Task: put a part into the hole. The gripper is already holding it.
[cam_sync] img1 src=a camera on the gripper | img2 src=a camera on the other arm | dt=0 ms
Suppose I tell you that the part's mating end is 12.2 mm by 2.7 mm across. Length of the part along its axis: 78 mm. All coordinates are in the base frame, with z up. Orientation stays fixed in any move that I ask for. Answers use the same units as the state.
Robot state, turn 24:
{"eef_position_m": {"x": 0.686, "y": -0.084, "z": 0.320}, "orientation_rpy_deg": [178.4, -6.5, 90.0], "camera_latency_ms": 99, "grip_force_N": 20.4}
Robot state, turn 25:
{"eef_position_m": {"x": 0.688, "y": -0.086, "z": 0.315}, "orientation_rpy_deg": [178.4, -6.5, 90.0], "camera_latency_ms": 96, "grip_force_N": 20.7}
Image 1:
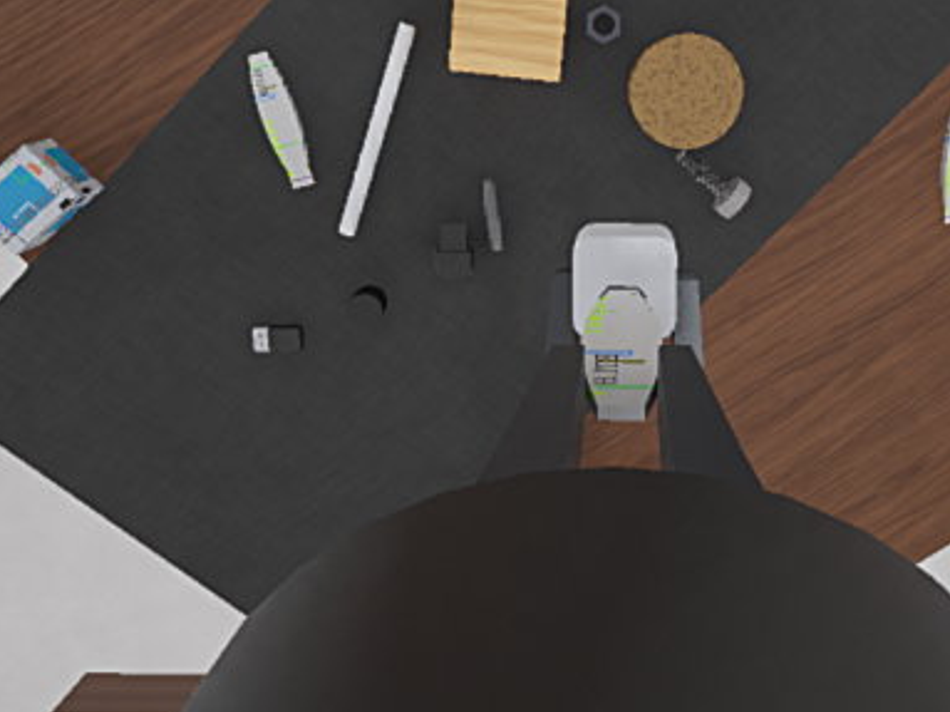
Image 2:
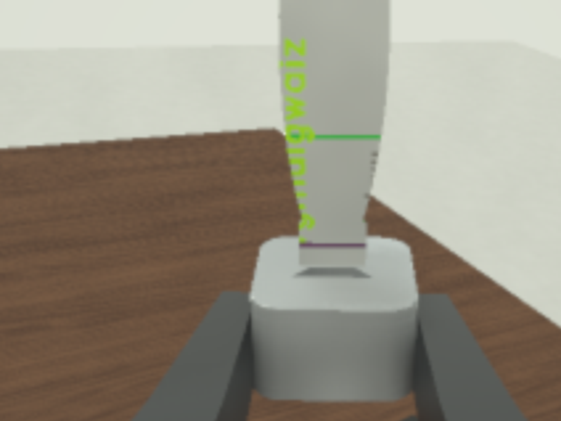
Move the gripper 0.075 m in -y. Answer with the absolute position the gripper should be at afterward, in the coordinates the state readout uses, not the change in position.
{"x": 0.688, "y": -0.161, "z": 0.315}
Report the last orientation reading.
[178.4, -6.5, 90.0]
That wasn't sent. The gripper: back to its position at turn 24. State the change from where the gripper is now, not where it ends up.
{"x": -0.002, "y": 0.002, "z": 0.005}
